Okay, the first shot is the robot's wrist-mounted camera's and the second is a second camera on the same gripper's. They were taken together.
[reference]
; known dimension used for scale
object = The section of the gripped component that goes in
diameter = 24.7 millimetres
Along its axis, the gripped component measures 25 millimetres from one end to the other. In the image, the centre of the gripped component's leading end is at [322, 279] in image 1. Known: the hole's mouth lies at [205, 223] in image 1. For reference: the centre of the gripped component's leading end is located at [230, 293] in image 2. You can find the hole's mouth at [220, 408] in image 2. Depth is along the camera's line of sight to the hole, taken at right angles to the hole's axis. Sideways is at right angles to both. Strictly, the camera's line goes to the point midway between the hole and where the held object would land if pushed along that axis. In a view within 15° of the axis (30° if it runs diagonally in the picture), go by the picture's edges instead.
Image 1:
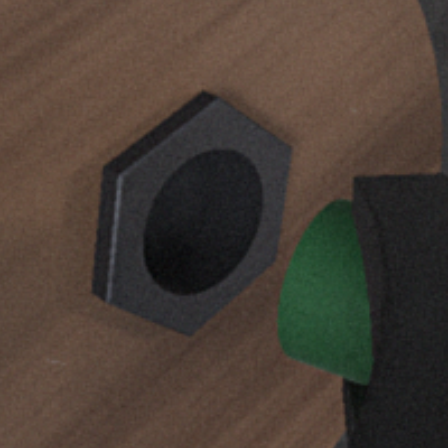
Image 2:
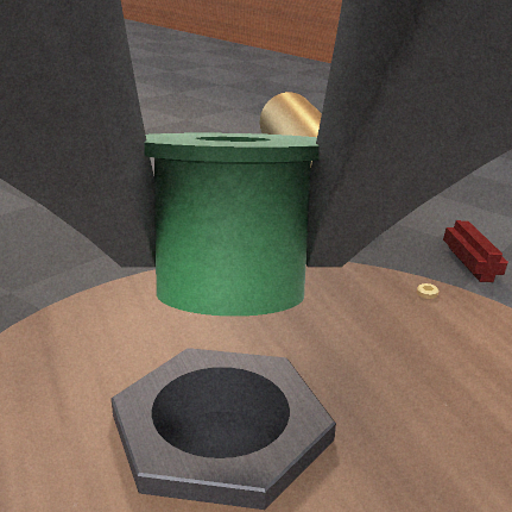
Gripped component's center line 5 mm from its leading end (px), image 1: [352, 289]
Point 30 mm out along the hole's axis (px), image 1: [347, 295]
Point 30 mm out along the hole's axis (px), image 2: [219, 261]
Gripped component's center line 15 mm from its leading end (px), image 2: [231, 203]
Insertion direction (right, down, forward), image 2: [0.00, 0.86, 0.50]
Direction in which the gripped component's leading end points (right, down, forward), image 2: [-0.02, 0.96, 0.27]
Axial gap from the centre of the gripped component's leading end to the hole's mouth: 0.0226 m
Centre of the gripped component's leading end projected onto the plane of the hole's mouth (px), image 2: [230, 398]
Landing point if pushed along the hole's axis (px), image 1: [219, 227]
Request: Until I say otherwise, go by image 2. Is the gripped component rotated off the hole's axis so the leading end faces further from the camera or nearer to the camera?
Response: Nearer
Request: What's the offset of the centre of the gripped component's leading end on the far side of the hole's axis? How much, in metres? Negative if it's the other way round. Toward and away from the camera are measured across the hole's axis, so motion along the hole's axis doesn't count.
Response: 0.0027
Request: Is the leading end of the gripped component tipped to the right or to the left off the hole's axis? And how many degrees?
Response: 1.2° left
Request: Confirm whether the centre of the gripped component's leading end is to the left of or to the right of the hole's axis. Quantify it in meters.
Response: 0.0018 m right
